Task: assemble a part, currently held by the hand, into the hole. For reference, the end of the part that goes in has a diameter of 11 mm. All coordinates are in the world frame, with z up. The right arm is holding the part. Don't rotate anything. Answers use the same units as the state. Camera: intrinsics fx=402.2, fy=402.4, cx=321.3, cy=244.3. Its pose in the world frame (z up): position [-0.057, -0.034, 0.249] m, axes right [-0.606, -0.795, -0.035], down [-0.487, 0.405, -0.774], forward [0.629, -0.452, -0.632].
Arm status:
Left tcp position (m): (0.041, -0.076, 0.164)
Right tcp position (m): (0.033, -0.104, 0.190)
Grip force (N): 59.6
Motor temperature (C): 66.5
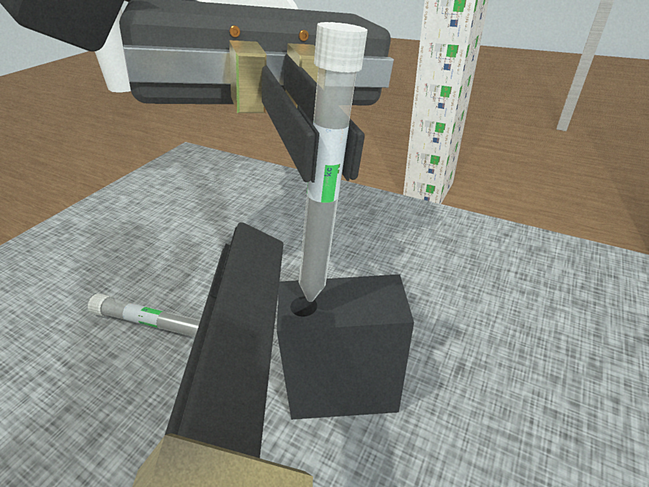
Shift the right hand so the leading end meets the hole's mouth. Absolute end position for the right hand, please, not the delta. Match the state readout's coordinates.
(0.036, -0.102, 0.185)
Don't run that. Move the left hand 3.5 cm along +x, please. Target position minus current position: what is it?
(0.035, 0.000, 0.000)
